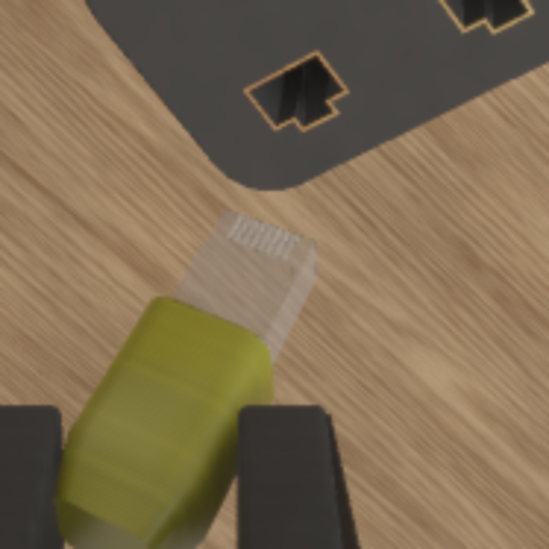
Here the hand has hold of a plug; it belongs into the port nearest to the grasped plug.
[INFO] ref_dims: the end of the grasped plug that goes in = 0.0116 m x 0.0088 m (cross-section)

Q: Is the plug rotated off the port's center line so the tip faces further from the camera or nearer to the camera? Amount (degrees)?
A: Nearer, 14°
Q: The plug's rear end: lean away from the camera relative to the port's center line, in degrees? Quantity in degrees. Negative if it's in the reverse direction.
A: 14
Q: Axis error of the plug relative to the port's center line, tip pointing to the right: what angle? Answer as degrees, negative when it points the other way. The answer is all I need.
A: 17
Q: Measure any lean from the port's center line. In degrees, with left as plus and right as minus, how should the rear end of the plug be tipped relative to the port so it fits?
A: -17°
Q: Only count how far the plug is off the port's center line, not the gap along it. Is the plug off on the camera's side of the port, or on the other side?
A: the camera's side
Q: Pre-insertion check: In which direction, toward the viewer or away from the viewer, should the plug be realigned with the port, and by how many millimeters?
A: Away from the viewer, 1.0 mm
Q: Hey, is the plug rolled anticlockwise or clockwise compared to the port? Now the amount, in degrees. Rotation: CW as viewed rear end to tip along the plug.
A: Clockwise, 36°
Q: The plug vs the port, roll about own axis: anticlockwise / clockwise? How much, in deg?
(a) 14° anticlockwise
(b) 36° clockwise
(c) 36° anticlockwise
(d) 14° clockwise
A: b
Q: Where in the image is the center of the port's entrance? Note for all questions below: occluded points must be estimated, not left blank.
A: (296, 91)
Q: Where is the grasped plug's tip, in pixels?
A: (271, 241)
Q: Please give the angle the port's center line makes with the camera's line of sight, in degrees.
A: 34°
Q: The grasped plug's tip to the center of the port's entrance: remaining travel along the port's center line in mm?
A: 32.7 mm
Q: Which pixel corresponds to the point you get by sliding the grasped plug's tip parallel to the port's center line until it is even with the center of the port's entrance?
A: (298, 85)
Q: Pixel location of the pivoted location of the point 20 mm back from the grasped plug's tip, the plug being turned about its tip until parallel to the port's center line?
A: (249, 373)
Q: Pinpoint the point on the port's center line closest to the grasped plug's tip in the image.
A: (269, 247)
